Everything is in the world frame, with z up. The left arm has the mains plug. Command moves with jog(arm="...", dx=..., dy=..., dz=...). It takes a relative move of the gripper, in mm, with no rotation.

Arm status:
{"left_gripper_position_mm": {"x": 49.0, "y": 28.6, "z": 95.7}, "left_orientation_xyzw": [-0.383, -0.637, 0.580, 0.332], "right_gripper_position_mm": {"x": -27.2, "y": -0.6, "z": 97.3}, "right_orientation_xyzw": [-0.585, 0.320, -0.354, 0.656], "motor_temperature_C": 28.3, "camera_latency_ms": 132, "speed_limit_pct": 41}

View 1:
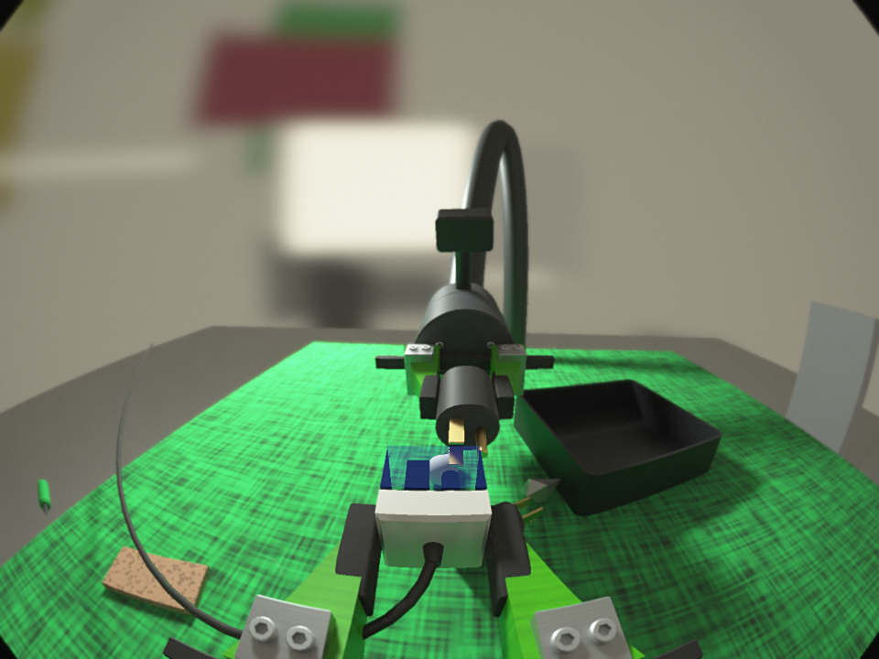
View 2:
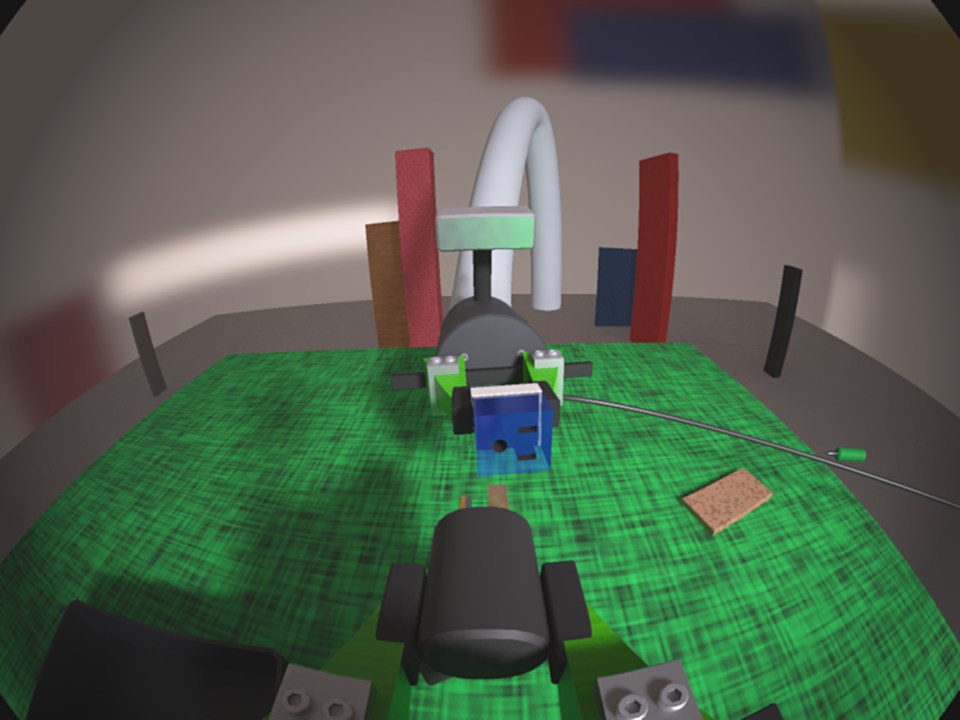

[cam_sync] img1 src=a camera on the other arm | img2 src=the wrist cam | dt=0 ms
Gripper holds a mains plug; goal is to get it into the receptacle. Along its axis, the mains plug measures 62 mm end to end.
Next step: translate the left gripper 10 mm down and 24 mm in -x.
jog(arm="left", dx=-24.0, dy=0.0, dz=-10.0)
